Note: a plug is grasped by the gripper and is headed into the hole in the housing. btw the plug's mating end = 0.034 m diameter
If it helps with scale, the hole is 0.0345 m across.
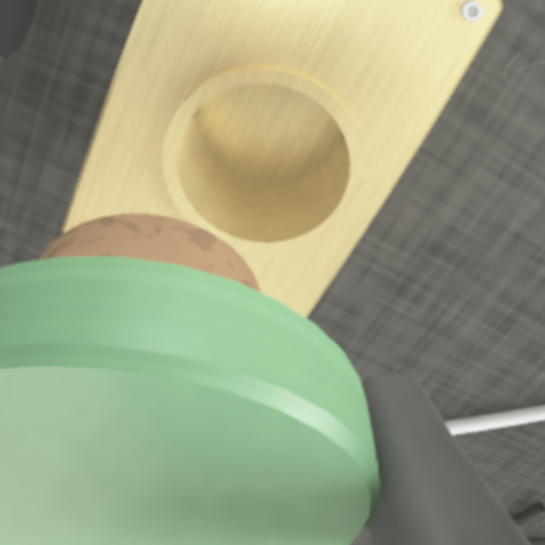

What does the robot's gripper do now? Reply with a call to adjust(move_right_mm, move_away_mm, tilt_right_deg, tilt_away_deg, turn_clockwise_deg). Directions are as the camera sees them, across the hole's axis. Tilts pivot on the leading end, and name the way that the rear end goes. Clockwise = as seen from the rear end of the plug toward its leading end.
adjust(11.5, 1.3, -8, -5, 0)
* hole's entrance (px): [262, 167]
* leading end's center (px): [144, 309]
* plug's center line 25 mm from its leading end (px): [121, 492]
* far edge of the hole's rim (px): [241, 239]
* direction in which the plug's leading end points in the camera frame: [0.02, -0.65, 0.76]
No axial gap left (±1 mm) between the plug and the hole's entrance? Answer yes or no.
no
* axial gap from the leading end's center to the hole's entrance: 52.4 mm
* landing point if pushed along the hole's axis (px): [207, 146]
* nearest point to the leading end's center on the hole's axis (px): [233, 341]
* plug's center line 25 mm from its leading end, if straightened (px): [84, 472]
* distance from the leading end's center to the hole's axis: 11.6 mm
